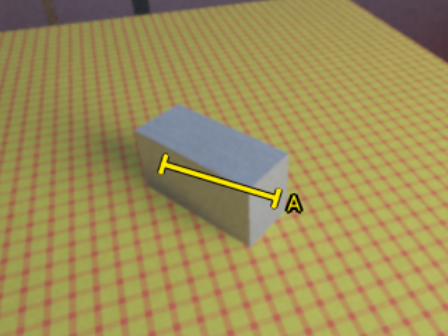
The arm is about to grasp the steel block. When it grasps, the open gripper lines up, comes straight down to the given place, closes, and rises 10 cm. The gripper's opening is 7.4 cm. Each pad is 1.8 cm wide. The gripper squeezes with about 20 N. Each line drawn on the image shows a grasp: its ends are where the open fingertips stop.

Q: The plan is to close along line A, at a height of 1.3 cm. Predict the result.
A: A finger hits the steel block on the way in.
